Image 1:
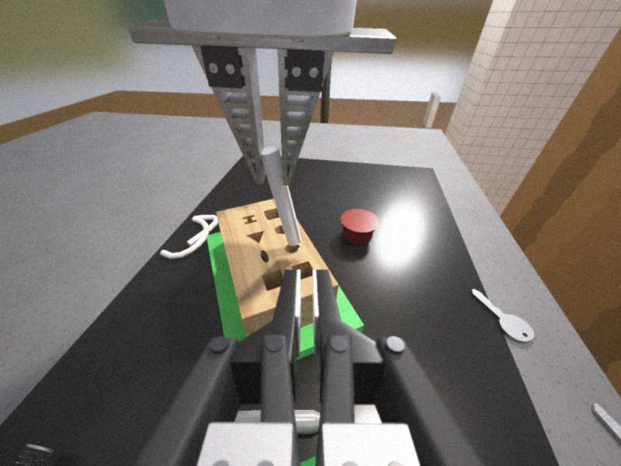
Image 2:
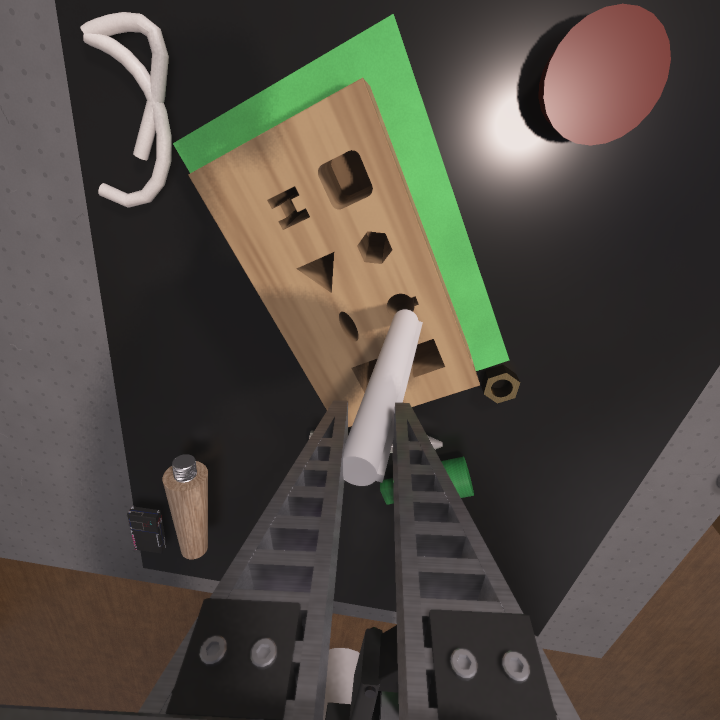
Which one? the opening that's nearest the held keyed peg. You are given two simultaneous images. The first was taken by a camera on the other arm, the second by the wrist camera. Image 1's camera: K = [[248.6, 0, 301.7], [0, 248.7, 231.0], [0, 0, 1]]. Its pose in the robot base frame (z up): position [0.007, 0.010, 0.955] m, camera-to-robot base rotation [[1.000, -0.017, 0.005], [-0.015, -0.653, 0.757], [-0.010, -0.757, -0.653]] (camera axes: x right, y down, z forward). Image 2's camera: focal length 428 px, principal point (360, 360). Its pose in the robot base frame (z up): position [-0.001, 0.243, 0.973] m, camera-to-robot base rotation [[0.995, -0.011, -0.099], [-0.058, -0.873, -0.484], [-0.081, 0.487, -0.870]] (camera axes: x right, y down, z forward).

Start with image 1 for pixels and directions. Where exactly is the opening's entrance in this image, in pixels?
(291, 248)
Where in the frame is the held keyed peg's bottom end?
(293, 241)
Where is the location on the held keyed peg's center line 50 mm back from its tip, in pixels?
(280, 195)
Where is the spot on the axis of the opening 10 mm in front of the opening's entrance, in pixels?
(291, 240)
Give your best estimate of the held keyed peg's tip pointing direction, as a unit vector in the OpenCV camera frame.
[0.17, 0.70, 0.69]
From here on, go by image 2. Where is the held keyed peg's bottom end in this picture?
(405, 321)
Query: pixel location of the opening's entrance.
(400, 306)
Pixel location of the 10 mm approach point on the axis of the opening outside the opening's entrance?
(400, 315)
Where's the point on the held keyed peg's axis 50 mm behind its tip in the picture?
(382, 391)
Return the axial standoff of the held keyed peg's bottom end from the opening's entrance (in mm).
10.5 mm
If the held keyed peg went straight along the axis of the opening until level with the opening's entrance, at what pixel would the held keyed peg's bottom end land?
(405, 311)
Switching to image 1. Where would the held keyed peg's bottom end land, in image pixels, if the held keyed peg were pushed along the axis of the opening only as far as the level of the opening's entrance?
(293, 249)
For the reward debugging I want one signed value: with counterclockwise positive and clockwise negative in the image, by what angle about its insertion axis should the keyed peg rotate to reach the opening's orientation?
34°
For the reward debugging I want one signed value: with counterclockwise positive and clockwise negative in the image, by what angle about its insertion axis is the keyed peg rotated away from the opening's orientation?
-34°
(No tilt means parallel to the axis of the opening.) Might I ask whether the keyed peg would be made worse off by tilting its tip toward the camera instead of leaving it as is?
No
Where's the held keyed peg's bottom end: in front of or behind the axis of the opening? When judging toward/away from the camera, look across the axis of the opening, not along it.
in front
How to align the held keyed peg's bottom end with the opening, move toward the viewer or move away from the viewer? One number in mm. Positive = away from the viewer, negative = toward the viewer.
2.3
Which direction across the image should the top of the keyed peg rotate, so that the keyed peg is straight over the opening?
Right
